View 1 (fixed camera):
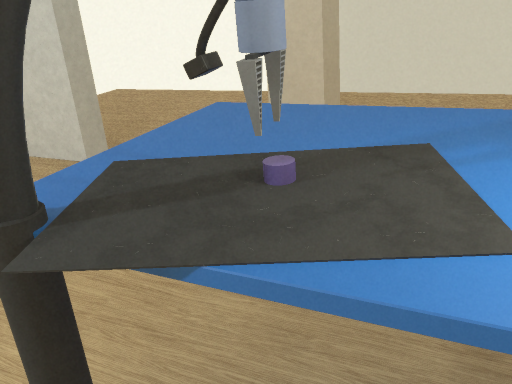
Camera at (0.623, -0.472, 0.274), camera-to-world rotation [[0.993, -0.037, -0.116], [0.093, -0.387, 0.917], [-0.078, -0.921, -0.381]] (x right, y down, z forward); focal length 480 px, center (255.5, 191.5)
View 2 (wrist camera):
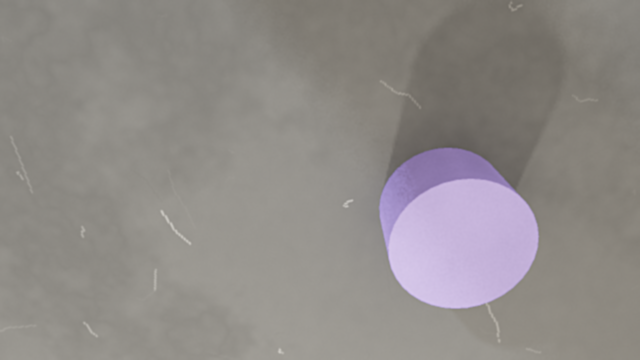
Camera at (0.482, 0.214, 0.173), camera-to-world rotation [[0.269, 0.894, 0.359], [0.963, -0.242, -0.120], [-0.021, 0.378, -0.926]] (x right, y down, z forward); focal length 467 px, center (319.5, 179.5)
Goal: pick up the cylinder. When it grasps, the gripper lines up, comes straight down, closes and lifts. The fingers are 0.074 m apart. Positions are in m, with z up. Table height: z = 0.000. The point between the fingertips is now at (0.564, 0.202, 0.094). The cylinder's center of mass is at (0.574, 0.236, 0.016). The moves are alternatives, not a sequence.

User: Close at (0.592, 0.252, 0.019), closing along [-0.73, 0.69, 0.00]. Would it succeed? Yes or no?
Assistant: No

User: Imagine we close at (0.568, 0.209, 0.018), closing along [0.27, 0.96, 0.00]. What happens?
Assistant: A finger hits the cylinder on the way in.

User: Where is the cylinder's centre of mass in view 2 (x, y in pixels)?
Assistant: (451, 225)

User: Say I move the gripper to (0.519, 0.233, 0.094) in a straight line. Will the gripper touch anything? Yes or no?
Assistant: No

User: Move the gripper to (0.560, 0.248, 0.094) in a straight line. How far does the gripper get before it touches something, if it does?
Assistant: All the way

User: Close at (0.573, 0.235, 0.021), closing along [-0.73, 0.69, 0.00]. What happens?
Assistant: It's held firmly, and lifts cleanly.

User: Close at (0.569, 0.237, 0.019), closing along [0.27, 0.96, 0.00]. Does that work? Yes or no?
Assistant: Yes

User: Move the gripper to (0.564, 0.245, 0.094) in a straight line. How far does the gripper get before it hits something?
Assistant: All the way

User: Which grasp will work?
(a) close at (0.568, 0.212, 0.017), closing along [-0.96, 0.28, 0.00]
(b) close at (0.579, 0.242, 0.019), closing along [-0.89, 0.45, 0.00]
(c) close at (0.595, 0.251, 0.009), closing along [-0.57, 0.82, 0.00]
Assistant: (b)

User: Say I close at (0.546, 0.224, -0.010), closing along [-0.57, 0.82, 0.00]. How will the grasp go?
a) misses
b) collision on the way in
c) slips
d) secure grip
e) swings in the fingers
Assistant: b

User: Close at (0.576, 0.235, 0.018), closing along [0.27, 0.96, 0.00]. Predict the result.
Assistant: It's held firmly, and lifts cleanly.

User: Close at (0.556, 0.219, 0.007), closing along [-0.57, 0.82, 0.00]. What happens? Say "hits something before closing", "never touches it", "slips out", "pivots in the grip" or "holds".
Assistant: slips out
